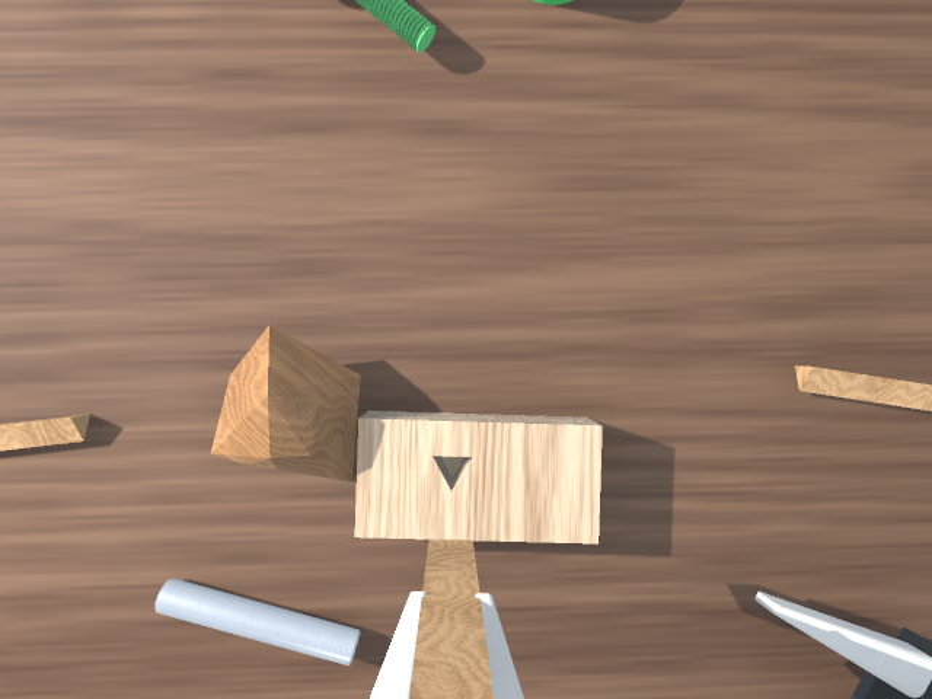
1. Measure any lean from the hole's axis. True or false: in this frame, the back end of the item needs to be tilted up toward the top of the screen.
False
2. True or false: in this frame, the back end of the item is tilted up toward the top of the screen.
True
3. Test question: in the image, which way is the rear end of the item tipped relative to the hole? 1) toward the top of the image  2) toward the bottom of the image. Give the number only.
1
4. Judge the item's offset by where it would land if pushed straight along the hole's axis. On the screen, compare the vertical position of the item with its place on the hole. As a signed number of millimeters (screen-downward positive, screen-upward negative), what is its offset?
+11 mm
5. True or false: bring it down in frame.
False
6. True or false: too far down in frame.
True
